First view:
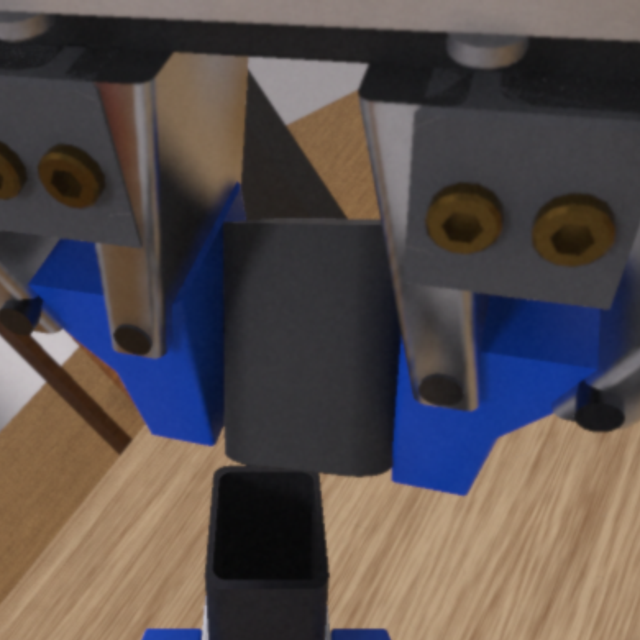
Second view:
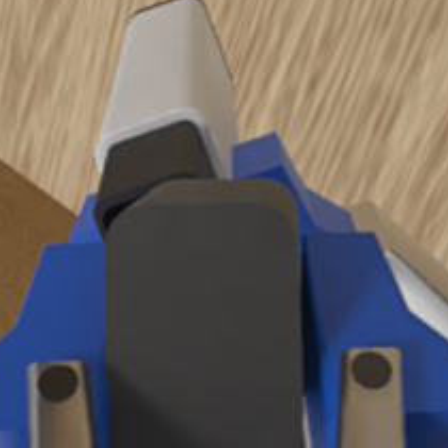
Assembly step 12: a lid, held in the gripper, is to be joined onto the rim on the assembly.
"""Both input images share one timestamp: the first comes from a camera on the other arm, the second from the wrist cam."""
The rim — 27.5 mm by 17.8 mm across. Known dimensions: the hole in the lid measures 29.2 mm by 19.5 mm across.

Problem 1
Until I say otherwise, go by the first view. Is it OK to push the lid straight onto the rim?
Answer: No. Swing the lid's tail end 19° to the near side, pivoting on its leading end. Roll it 18° counterclockwise, as seen from its tail end. Shift the lid 8.5 mm left and 1.2 mm to the near side. Then push it straight on.

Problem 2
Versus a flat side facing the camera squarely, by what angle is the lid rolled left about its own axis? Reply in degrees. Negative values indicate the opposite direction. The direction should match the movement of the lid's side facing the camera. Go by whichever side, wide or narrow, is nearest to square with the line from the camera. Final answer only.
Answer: +13
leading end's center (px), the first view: (326, 435)
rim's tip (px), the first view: (266, 521)
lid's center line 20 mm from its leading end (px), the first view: (330, 296)
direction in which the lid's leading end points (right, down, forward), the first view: [-0.01, 0.97, 0.25]
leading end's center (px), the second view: (222, 293)
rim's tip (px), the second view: (170, 262)
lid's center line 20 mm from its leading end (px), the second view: (210, 327)
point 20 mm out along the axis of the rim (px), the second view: (167, 332)
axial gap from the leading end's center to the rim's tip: 16.0 mm
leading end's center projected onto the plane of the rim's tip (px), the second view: (219, 240)
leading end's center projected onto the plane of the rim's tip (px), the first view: (321, 518)
